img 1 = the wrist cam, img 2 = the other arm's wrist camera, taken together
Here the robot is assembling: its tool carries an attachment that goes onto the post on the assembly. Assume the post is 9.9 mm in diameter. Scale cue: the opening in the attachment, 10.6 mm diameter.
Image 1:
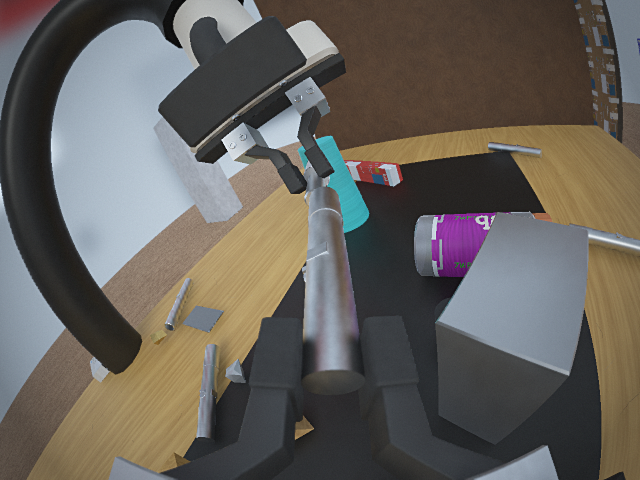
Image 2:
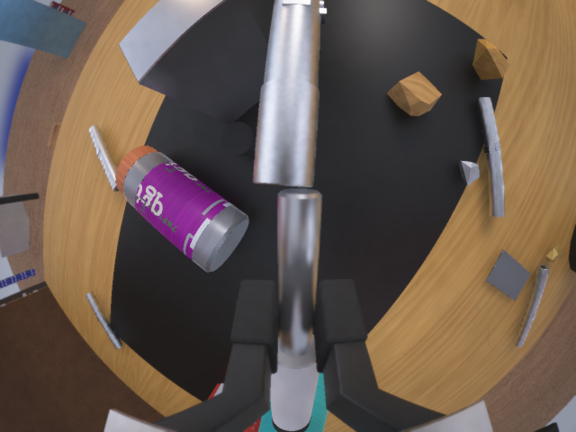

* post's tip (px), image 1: x=314, y=199
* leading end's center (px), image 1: x=324, y=199
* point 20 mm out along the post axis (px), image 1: x=313, y=213
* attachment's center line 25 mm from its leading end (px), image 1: x=325, y=226
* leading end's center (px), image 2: x=283, y=184
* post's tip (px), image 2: x=300, y=191
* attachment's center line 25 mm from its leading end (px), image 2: x=290, y=83
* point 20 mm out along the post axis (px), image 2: x=301, y=101
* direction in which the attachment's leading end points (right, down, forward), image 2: [-0.07, 0.99, 0.15]
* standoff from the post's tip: 1 mm
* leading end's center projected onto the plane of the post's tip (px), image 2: x=283, y=189
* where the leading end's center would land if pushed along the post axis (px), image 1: x=324, y=199
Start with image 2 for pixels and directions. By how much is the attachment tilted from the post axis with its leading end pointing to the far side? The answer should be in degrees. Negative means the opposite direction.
-6.6
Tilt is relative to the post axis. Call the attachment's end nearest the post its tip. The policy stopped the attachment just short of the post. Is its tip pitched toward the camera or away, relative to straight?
Its tip is pitched toward the camera.
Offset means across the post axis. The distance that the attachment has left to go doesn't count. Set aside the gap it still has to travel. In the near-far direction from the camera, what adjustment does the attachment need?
Move it nearer the camera.
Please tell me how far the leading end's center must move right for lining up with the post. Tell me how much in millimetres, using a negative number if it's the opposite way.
4
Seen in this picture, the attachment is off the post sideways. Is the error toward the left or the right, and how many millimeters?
Toward the left, 4 mm
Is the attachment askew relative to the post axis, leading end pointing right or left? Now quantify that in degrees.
left, 3.4°
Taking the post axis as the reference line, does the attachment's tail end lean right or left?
right
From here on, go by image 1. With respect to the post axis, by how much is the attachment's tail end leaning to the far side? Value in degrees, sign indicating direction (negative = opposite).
7.3
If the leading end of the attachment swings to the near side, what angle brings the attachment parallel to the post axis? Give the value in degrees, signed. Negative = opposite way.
-7.3
